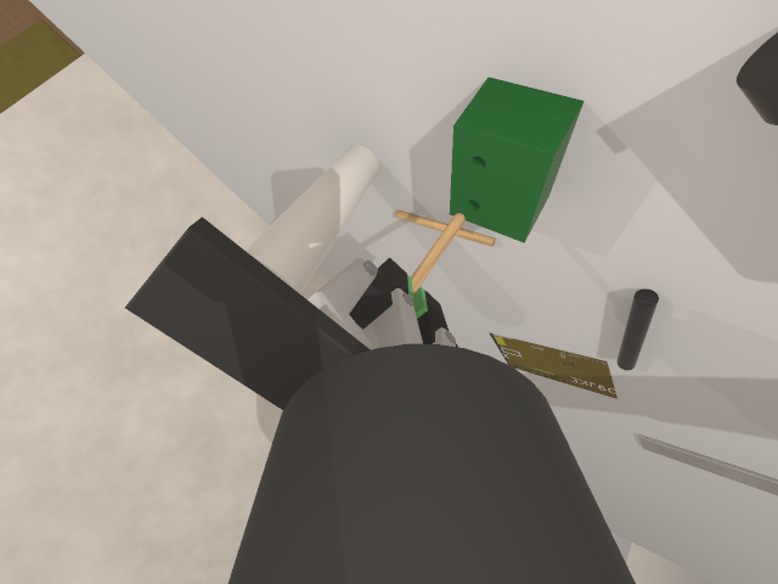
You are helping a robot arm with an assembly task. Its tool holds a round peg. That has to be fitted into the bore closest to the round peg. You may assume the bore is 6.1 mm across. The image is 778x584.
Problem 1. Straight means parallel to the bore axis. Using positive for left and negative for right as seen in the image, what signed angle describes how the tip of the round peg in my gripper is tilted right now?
-2°

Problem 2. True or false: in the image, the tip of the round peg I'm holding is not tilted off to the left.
True

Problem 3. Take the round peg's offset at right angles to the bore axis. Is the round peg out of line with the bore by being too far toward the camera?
No

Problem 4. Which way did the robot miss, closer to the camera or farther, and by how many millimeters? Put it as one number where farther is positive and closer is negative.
+3.9 mm

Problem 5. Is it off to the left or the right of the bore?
left

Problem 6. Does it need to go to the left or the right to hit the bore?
right
